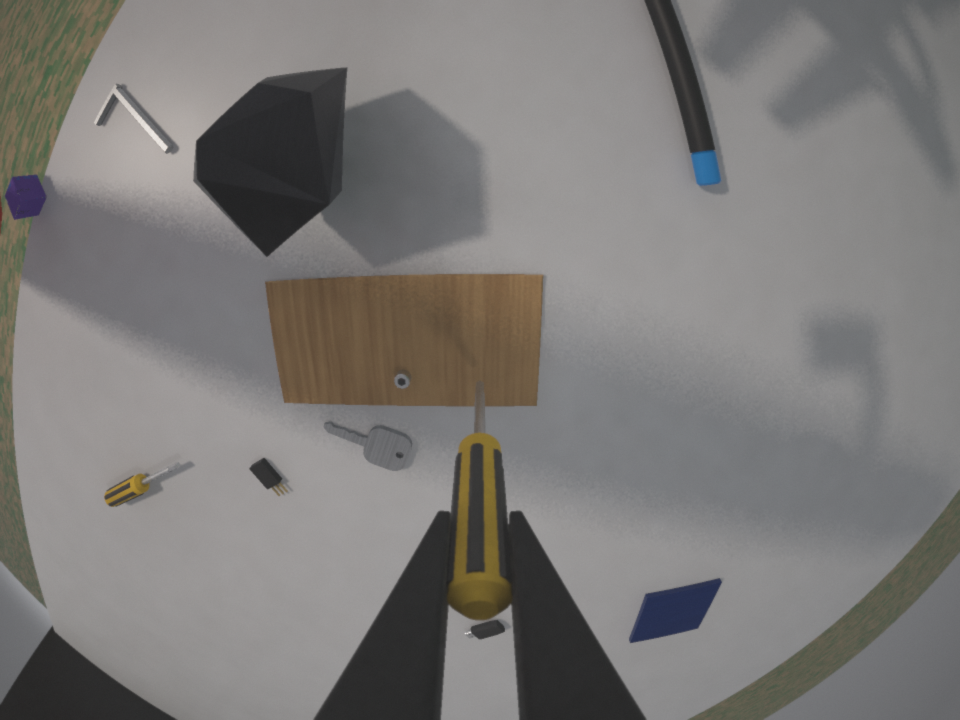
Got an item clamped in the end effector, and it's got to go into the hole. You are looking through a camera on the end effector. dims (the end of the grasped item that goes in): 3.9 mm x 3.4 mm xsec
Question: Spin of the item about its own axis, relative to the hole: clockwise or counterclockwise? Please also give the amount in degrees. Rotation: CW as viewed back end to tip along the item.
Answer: Hard to tell from this view: probably between 14 degrees clockwise and 16 degrees counterclockwise. A closer look or another angle would help.
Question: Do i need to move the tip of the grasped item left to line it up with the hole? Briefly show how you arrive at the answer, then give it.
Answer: Tip at [479, 384], hole at [401, 381]
Gap along the axis ≈ 6.6 mm
Pushed straight in, it lands at [479, 378]
Its miss has a component of 75.9 px right
Scale that way ≈ 2.29 px/mm
Offset = 75.9 / 2.29 = 33.1 mm
Answer: yes
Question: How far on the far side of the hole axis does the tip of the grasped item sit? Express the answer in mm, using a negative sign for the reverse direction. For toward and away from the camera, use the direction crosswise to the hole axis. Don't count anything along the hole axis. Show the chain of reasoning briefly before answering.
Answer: Tip at [479, 384], hole at [401, 381]
Gap along the axis ≈ 6.6 mm
Pushed straight in, it lands at [479, 378]
Its miss has a component of 20.4 px to the near side
Scale that way ≈ 2.09 px/mm
Offset = 20.4 / 2.09 = 9.8 mm
Answer: -9.8
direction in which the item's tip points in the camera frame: [0.00, -0.36, 0.93]
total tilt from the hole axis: 0 degrees
